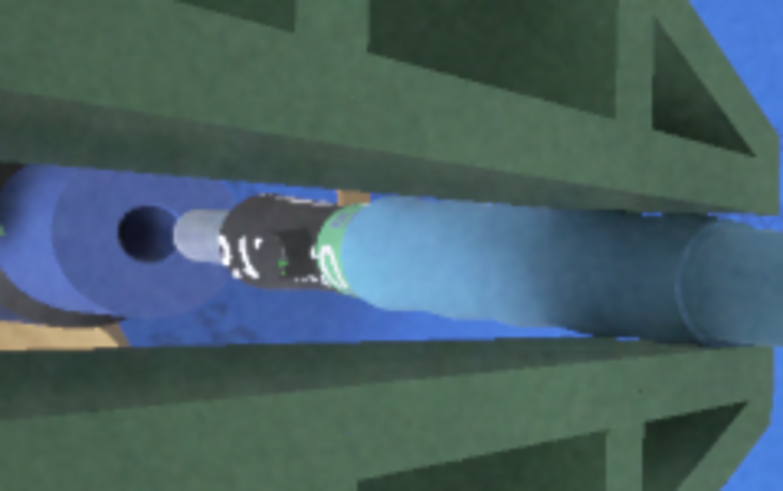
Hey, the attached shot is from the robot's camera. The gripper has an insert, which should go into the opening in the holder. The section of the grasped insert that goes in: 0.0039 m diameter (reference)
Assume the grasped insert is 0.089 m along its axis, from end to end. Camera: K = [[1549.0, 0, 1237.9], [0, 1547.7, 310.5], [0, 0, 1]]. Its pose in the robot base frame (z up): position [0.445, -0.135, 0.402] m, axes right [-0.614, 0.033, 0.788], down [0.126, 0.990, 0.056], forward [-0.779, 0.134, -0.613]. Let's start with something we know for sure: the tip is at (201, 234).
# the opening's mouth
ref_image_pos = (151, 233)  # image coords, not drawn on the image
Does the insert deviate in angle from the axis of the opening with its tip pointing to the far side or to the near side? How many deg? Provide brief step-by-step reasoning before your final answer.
Tip at (201, 234)
50 mm back along its center line: (631, 274)
If it were straight, that would be at (630, 253)
The difference has a component of 1.3 px to the far side
At about 15.29 px/mm, that's 1.3 / 15.29 = 0.1 mm
Its tail end leans asin(0.1 / 50) = 0° that way
Final answer: 0 deg

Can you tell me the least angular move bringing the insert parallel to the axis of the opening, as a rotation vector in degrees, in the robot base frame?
[1, 0, 0]

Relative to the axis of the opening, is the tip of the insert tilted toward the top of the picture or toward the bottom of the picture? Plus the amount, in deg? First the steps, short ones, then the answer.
Tip at (201, 234)
50 mm back along its center line: (631, 274)
If it were straight, that would be at (630, 253)
The difference has a component of 21.6 px toward the bottom of the picture
At about 17.63 px/mm, that's 21.6 / 17.63 = 1.2 mm
Its tail end leans asin(1.2 / 50) = 1° that way, so its tip points toward the top of the picture
Final answer: Up, 1 deg

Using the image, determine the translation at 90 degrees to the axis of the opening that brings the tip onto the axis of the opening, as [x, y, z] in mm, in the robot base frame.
[-1.4, 0.3, -0.1]

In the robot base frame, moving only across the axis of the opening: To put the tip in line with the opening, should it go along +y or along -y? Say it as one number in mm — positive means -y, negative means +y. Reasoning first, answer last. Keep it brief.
Move toward the bottom of the picture ≈ 0.1 mm, along [0.14, 0.99, 0.01]
Move to the far side ≈ 1.5 mm, along [-0.99, 0.14, -0.10]
y: 0.1 × 0.99 + 1.5 × 0.14 = 0.3 mm
Final answer: -0.3

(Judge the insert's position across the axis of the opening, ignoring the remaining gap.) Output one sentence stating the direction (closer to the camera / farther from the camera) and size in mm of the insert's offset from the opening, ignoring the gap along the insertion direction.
The insert is 1.5 mm closer to the camera.

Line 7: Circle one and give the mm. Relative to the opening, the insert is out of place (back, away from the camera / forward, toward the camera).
Forward, toward the camera, 1.5 mm
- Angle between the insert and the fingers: 67 deg
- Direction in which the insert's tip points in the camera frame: [-0.84, -0.07, 0.53]
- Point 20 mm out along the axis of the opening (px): (282, 239)
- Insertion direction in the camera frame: [-0.84, -0.05, 0.53]
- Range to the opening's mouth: 14.9 cm
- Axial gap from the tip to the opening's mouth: 11.4 mm
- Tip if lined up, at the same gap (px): (223, 236)
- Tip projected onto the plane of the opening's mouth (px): (130, 231)
